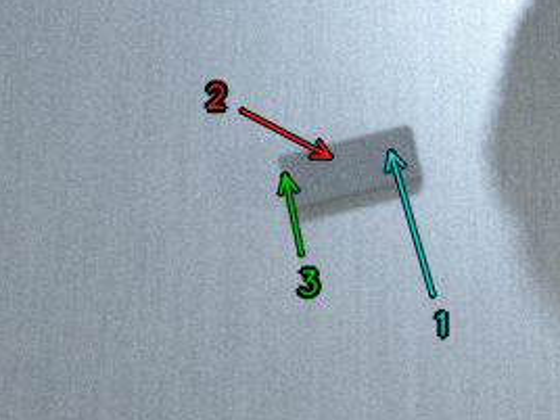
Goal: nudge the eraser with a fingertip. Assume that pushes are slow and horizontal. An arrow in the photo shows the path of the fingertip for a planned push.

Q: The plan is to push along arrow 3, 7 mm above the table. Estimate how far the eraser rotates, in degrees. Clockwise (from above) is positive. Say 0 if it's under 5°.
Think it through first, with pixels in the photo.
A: The push goes from (301, 254) to (285, 175).
In the photo, it goes mostly up.
The center of mass is at (351, 168).
The push's line passes left of the center of mass.
Pushing up, left of the center of mass, turns it clockwise.
Answer: 32
